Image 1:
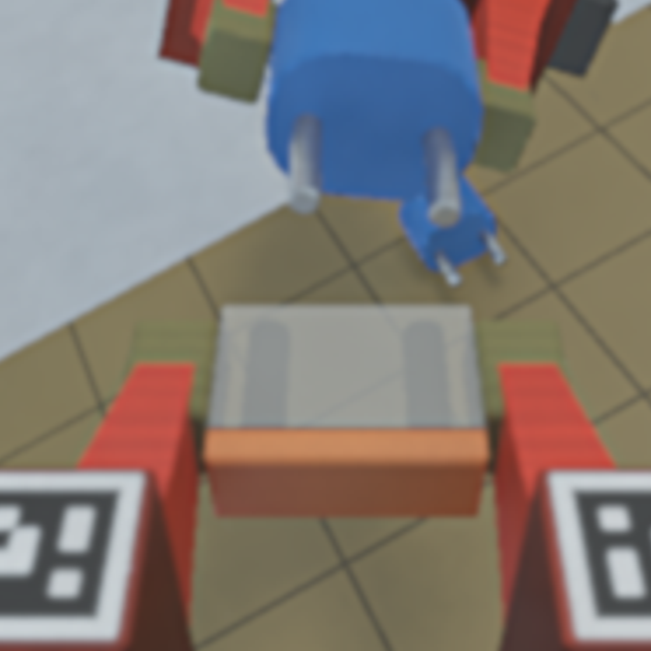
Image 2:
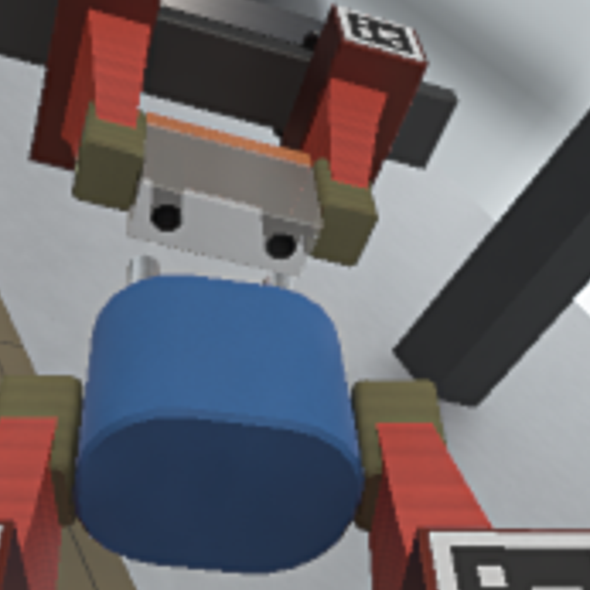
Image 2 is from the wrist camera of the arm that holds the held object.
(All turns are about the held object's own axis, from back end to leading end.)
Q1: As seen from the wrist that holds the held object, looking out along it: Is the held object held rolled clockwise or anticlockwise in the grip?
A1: clockwise
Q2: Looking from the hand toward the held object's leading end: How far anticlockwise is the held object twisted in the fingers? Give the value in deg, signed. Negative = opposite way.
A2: -9.4
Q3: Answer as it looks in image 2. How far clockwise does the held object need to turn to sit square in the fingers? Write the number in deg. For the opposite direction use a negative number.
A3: -9.4
